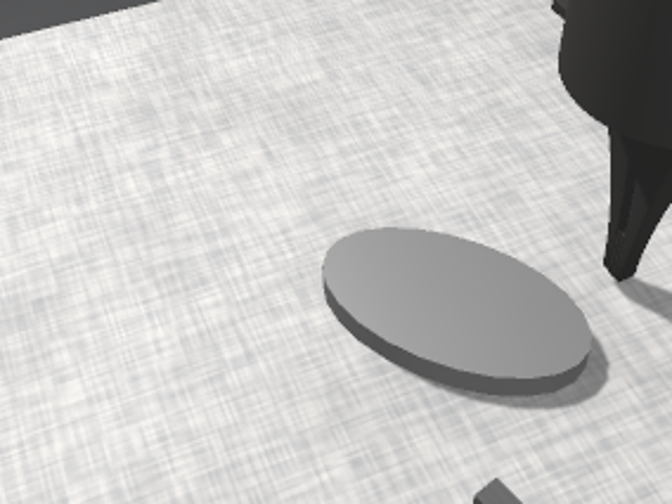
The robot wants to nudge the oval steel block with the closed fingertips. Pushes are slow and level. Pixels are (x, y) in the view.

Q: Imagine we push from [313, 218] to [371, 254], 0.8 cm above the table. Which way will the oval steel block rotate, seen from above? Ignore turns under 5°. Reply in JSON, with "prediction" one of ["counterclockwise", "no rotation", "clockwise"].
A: {"prediction": "no rotation"}
